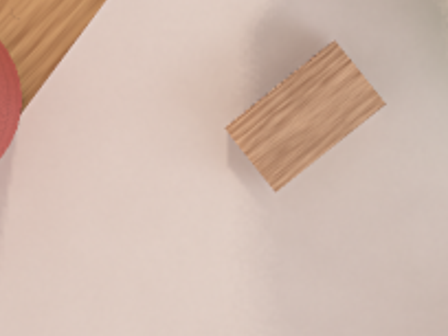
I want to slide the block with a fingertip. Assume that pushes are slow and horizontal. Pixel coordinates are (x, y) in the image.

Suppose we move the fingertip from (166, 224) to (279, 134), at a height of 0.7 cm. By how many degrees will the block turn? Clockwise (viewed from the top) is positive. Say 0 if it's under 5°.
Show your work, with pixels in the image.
In the image, it goes mostly right.
The center of mass is at (304, 115).
The push's line passes through the center of mass.
Pushing right, through the center of mass, slides it with almost no turn.
Answer: 0
